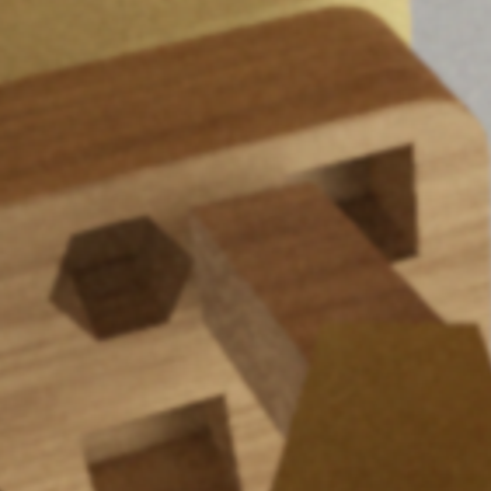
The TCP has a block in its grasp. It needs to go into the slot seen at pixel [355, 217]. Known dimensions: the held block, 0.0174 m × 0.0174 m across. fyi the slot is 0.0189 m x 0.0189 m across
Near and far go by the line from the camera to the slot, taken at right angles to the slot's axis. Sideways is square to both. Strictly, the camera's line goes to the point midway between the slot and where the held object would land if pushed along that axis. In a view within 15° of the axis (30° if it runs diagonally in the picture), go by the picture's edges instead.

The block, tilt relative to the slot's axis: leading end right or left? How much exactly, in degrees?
4 degrees left

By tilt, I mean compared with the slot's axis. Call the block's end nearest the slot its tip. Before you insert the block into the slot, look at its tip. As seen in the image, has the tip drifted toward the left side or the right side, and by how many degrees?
The left side, 4 degrees

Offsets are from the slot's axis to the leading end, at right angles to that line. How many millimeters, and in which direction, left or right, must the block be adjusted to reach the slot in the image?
14 mm, right

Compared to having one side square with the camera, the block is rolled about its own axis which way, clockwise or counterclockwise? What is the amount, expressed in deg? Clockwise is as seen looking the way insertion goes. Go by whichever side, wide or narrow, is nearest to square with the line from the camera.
30 degrees clockwise
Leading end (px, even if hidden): (253, 248)
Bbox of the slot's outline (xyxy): [283, 141, 420, 290]
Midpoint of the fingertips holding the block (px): (399, 420)
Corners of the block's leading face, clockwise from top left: (193, 209), (303, 184), (309, 284), (205, 311)
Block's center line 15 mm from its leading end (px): (294, 299)
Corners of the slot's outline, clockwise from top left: (283, 174), (414, 141), (420, 256), (298, 290)
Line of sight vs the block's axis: 34 degrees
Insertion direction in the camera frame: [-0.36, -0.61, 0.70]
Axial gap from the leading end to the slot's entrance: 1 mm
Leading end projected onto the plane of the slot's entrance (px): (251, 244)
